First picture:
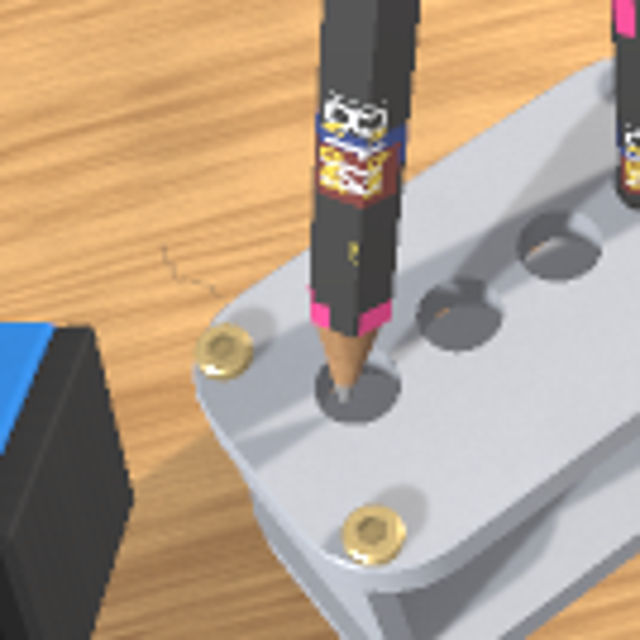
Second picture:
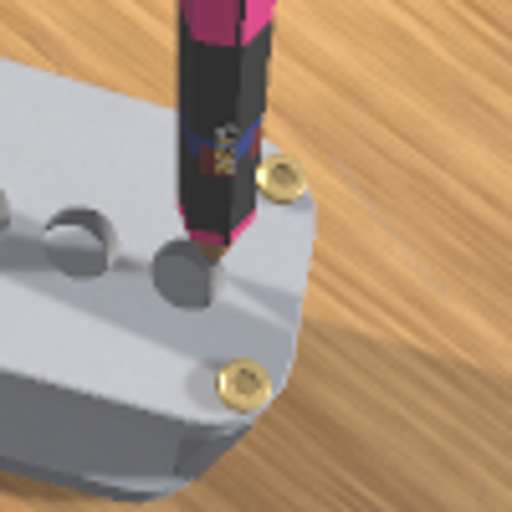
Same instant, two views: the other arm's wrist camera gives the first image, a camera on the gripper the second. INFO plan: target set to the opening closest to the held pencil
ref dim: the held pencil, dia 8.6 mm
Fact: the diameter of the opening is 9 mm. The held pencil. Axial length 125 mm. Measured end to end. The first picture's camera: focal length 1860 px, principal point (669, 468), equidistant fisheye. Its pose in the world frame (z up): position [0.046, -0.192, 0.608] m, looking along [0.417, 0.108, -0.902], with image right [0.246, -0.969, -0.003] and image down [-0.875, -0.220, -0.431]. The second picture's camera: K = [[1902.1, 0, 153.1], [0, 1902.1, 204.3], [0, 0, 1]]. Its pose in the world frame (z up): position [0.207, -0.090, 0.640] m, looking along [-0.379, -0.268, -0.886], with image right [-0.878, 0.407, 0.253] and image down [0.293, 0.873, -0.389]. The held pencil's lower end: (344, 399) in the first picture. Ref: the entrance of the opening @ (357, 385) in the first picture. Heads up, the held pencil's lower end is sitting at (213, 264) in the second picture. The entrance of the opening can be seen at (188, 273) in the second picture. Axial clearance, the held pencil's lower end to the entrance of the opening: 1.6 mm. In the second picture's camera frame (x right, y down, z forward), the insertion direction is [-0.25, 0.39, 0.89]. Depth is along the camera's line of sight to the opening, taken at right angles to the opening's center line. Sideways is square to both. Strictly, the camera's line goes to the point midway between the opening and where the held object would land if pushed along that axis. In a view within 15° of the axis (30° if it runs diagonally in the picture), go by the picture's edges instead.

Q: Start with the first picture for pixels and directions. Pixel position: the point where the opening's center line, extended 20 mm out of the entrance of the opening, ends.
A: (325, 283)
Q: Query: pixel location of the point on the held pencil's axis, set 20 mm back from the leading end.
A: (352, 264)
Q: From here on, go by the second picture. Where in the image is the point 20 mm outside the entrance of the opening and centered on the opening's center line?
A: (239, 206)
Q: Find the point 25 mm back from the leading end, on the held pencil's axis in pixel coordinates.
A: (217, 170)
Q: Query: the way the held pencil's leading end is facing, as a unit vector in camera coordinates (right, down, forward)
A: [0.01, 0.41, 0.91]
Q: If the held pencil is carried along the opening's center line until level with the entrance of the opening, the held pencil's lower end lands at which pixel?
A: (209, 268)
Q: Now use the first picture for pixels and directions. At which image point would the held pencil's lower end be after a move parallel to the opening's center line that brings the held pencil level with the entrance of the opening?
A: (346, 406)
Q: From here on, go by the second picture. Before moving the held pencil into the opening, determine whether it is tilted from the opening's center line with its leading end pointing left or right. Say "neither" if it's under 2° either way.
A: Right
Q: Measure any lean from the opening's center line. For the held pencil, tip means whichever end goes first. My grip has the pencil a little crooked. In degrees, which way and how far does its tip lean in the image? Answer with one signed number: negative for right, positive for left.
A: -15°
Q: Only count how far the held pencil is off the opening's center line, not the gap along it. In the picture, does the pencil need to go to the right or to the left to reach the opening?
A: It needs to go to the left.
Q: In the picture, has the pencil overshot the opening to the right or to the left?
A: It has overshot to the right.
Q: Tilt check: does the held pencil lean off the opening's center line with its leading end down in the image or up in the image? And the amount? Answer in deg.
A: Down, 1°
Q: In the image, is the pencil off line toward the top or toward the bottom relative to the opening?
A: Toward the top
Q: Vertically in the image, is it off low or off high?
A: High
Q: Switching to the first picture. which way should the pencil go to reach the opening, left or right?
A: right
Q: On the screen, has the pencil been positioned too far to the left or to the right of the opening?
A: It has been positioned too far to the left.
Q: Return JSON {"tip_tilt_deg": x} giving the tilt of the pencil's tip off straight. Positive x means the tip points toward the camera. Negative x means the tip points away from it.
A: {"tip_tilt_deg": 7}
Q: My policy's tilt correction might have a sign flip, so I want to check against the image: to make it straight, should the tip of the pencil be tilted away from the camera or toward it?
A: The tip should be tilted away from the camera.
